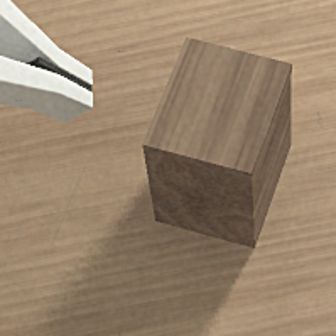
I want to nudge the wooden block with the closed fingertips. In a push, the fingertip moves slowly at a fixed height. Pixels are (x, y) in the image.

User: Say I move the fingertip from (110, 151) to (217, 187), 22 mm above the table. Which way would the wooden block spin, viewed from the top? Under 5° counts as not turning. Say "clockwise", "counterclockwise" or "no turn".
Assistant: counterclockwise
